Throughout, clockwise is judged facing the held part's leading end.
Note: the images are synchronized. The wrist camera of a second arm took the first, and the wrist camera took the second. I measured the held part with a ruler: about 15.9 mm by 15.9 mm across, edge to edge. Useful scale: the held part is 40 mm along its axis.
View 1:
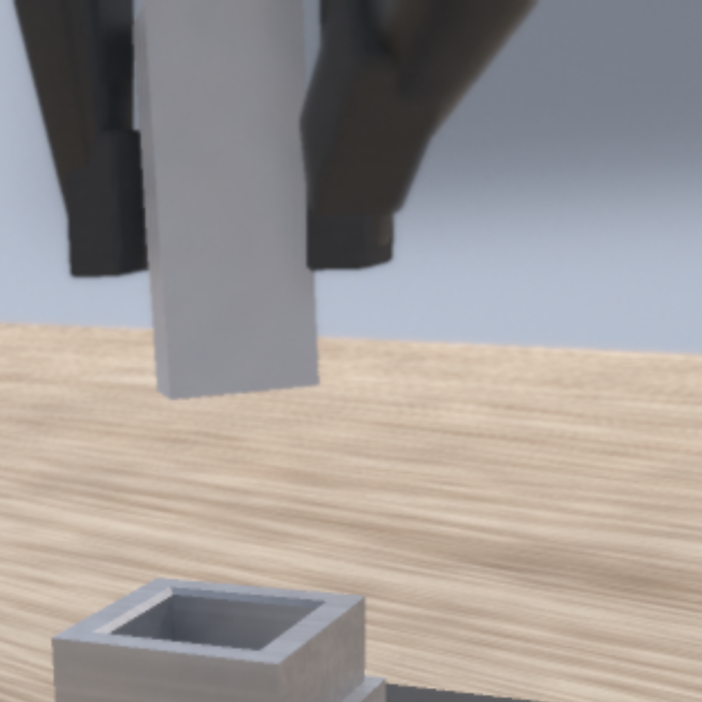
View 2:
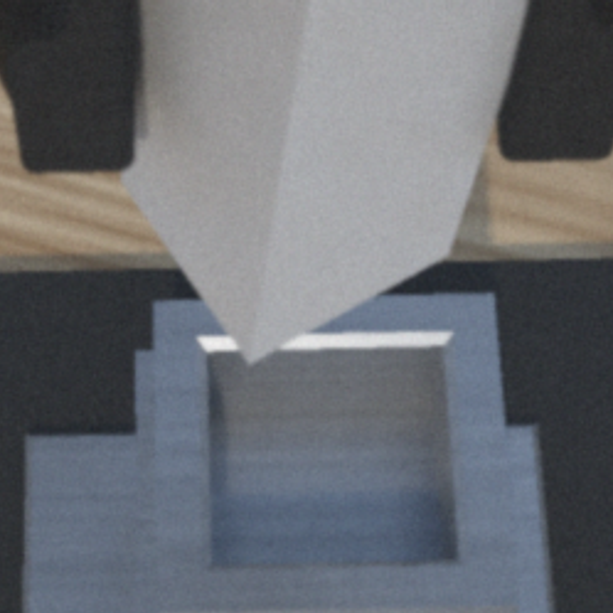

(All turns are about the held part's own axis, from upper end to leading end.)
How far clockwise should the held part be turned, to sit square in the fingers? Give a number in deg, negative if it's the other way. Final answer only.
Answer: -31.4

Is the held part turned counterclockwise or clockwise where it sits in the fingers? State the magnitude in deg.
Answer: clockwise, 31.4°

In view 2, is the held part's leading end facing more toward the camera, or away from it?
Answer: away
